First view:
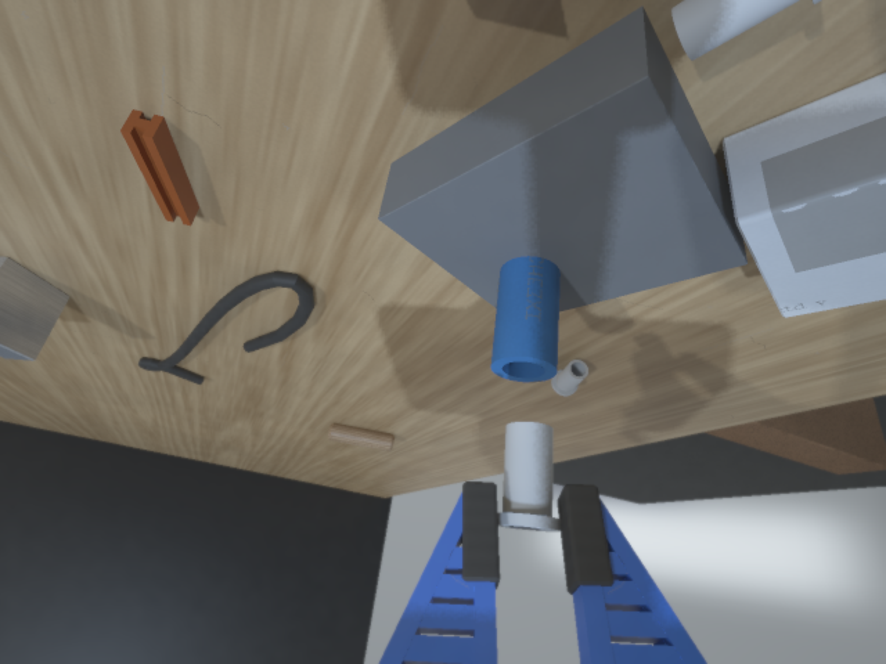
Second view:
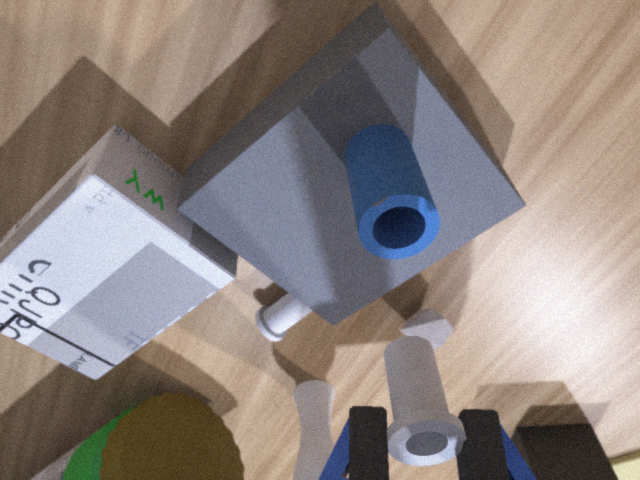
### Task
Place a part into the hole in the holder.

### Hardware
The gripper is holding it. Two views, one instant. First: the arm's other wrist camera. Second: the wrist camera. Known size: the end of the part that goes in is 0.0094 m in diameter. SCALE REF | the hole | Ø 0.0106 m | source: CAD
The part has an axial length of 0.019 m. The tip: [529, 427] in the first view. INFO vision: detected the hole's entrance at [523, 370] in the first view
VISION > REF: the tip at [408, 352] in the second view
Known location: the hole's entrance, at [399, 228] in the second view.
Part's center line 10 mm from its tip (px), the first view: [528, 478]
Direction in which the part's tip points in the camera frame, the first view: [0.10, -0.91, 0.41]
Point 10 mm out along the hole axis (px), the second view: [408, 261]
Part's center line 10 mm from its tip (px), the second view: [417, 396]
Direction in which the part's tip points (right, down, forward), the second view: [-0.02, -0.60, 0.80]
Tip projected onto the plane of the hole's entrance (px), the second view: [392, 284]
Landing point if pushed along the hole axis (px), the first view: [533, 344]
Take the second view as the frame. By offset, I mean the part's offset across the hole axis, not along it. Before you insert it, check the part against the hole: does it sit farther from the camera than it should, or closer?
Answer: Farther
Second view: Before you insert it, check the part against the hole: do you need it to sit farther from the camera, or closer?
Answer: Closer
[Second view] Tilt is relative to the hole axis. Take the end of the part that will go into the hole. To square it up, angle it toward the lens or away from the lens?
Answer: Toward the lens
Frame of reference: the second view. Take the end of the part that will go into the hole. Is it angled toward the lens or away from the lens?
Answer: Away from the lens
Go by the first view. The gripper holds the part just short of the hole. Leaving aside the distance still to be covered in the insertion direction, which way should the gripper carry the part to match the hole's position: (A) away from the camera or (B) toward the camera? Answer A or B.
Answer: A
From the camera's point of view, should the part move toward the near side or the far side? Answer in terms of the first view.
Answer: Toward the far side.
